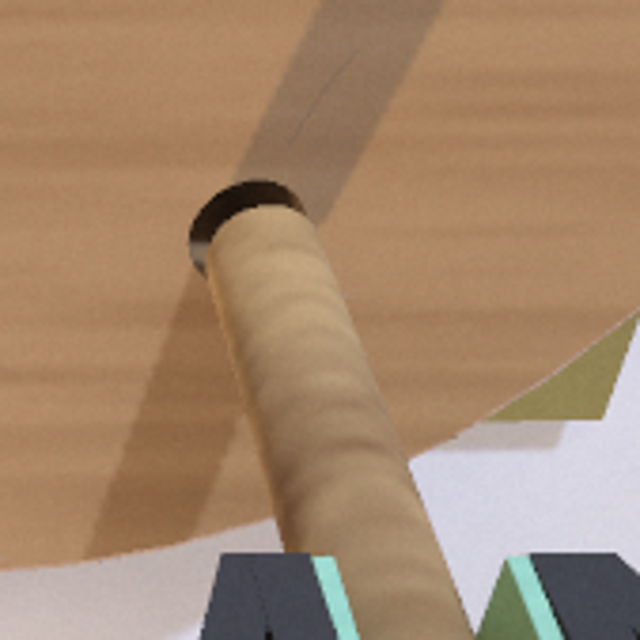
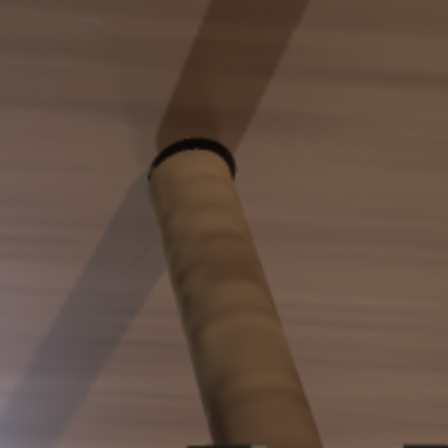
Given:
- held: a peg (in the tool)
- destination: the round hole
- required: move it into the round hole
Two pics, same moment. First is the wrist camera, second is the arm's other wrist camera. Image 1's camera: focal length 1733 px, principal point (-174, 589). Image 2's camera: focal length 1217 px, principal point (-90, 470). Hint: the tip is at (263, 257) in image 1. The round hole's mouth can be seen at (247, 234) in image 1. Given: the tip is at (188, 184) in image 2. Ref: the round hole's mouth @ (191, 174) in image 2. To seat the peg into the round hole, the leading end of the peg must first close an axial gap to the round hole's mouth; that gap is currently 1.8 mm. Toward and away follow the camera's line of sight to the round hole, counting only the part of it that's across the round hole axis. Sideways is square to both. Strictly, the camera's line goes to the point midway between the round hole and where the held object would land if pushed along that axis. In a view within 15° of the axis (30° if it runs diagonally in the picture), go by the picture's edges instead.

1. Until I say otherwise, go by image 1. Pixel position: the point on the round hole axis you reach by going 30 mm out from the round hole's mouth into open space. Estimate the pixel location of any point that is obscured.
(432, 587)
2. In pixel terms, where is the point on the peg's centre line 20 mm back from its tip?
(335, 475)
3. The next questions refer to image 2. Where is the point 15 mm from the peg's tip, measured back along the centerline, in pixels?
(230, 324)
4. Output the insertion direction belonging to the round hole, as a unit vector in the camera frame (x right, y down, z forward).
[0.06, -0.76, 0.65]
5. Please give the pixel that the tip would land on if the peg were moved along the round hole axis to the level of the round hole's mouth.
(186, 169)
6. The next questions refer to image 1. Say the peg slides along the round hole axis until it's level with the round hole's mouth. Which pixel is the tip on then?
(254, 241)
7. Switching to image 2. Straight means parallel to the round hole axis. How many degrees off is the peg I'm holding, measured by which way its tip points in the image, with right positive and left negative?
-5°
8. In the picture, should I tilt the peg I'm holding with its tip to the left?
No
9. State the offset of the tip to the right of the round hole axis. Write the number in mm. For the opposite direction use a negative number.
-0.3
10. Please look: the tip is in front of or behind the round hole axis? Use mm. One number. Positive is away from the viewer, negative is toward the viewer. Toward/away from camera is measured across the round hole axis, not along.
-0.5
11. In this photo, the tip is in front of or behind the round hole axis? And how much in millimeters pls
0.5 mm in front
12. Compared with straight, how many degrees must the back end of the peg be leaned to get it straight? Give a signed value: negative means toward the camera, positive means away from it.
-2°
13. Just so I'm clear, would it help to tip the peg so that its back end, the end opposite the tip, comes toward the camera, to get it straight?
Yes
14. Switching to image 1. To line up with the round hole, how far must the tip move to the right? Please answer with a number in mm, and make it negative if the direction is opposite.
-0.2
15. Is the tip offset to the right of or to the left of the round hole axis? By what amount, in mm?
0.2 mm right
